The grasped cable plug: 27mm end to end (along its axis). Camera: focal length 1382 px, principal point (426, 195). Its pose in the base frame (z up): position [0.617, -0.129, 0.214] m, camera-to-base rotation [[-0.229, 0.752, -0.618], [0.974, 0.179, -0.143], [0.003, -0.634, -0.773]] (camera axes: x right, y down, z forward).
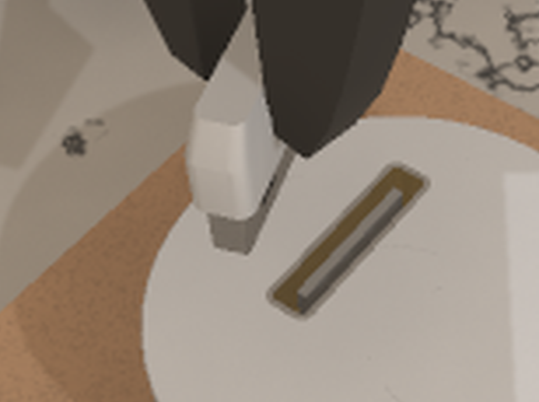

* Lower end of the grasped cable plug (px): (268, 171)
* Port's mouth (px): (351, 237)
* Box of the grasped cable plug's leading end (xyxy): [211, 94, 320, 256]
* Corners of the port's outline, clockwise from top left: (395, 165), (426, 182), (303, 316), (270, 296)
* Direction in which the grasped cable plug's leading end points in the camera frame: [0.00, 0.63, 0.77]
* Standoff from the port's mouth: 14 mm
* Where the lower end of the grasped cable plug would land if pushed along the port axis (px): (275, 225)
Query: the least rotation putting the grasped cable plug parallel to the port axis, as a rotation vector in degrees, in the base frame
[0, 0, 0]
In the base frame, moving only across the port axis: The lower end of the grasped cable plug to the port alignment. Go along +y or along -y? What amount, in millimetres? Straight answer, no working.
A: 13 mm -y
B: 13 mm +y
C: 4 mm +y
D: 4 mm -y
B
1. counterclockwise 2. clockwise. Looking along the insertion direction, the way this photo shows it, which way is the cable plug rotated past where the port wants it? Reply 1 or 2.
1
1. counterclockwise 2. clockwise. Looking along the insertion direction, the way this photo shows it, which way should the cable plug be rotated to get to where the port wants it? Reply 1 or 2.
2
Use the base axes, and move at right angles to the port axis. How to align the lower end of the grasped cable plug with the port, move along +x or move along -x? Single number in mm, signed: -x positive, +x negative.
0
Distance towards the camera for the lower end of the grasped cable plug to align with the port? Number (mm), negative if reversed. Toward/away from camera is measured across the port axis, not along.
4
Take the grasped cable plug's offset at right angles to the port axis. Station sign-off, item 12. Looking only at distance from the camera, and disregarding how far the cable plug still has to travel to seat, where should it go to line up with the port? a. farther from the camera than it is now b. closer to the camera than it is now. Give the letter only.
b
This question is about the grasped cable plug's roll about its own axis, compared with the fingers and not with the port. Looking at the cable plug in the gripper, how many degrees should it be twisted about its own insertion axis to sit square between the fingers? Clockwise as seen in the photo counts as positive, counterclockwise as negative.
28°
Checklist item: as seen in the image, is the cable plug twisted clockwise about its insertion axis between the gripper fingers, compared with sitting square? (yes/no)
No
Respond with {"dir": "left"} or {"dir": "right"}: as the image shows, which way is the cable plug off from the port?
{"dir": "left"}
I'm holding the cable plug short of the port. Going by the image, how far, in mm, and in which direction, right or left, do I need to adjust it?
12 mm, right
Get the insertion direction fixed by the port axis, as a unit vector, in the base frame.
[0.00, 0.00, -1.00]
